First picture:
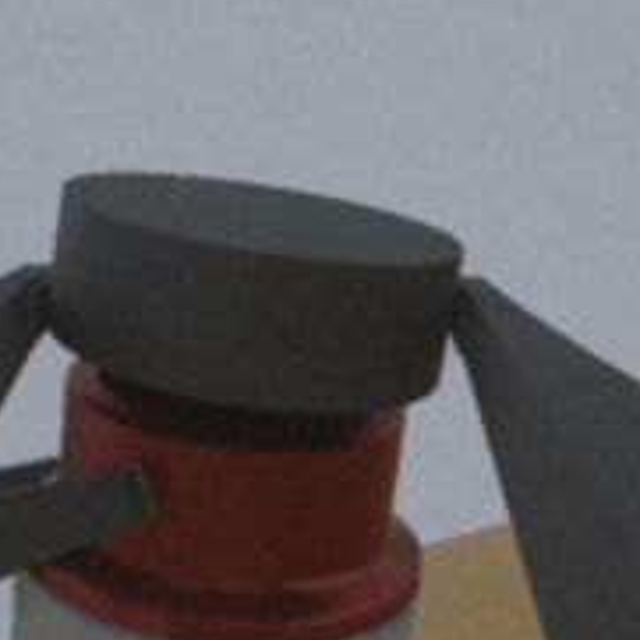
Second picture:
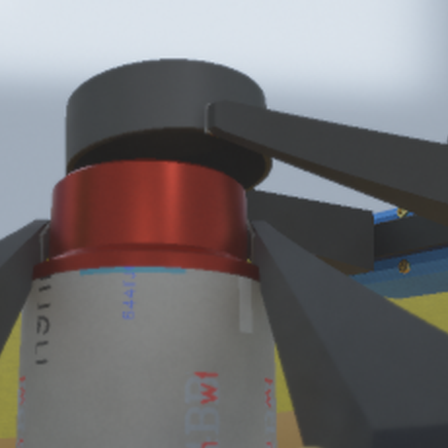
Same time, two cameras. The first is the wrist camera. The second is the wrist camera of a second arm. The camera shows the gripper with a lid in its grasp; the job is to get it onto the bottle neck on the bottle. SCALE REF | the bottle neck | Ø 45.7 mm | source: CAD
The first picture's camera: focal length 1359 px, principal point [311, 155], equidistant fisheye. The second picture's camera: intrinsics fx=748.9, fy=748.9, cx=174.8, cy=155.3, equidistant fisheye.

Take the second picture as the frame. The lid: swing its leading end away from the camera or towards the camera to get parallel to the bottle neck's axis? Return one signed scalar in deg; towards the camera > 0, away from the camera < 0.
-1
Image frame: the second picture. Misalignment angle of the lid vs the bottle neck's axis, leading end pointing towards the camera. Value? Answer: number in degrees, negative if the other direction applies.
1
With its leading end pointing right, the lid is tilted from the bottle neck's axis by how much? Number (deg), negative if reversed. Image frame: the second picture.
3
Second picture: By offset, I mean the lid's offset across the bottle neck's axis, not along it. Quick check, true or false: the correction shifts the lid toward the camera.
True
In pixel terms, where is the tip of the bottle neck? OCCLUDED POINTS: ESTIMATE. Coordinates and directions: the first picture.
[237, 382]
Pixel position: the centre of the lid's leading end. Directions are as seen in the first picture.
[243, 347]
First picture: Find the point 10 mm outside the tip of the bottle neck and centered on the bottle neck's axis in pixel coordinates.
[245, 310]
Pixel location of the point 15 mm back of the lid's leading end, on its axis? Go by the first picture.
[261, 232]
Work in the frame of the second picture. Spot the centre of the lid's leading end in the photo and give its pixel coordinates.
[169, 174]
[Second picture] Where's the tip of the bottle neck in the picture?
[149, 195]
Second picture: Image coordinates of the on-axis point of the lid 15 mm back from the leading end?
[166, 119]
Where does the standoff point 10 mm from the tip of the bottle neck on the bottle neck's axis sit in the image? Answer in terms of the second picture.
[149, 156]
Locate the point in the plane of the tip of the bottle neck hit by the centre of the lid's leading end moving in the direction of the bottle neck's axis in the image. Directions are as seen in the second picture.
[169, 200]
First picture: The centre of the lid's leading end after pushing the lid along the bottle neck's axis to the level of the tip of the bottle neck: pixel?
[237, 397]
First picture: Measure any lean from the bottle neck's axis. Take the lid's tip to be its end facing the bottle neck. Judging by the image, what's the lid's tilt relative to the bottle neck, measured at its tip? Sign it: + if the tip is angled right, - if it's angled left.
-3°
